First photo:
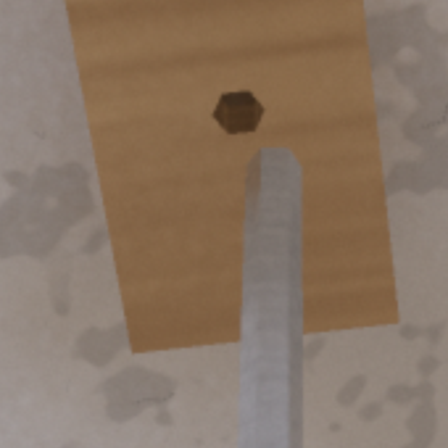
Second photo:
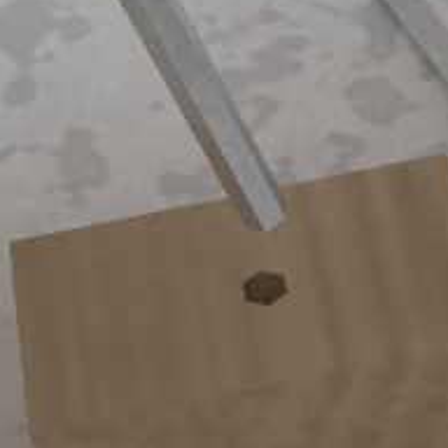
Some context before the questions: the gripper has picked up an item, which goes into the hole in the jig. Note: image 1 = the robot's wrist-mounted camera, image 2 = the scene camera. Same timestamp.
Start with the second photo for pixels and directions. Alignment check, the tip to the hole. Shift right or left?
left

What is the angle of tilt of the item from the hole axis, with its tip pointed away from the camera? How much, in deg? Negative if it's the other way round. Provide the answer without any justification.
-3

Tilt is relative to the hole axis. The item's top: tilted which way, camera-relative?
Away from the camera.

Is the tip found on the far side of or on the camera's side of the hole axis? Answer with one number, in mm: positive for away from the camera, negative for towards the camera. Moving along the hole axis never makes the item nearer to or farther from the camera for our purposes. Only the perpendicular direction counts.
-4

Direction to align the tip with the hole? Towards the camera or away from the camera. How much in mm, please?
away, 4 mm

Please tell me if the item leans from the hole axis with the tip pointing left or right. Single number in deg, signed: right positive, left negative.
13

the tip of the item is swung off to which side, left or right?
right

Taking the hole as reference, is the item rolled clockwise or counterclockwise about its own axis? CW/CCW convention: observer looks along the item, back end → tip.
clockwise

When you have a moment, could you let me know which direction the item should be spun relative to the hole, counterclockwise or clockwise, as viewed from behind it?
Counterclockwise
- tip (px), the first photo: (273, 163)
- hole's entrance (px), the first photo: (238, 112)
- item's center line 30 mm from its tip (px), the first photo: (271, 399)
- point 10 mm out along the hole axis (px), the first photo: (239, 157)
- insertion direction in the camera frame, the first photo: [-0.01, -0.41, 0.91]
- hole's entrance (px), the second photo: (264, 288)
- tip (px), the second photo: (267, 216)
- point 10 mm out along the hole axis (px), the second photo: (252, 230)
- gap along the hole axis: 16 mm
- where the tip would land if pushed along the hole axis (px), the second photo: (286, 306)
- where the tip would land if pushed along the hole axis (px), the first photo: (270, 92)
